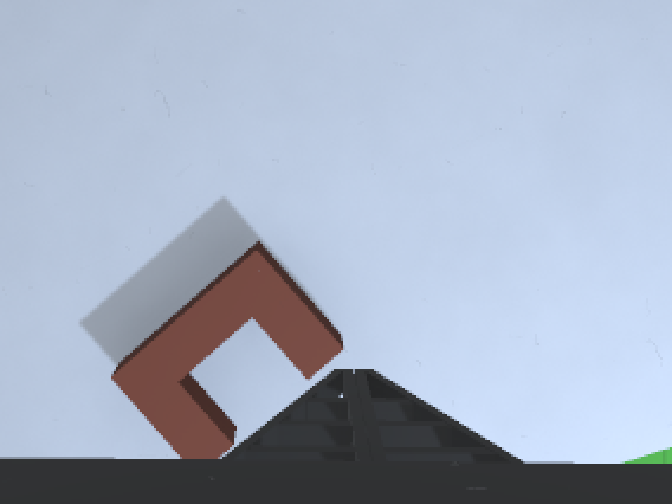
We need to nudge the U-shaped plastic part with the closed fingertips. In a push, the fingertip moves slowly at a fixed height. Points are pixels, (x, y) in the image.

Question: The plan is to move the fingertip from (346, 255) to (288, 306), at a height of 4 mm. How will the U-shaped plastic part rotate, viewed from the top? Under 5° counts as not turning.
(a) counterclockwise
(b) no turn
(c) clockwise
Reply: b
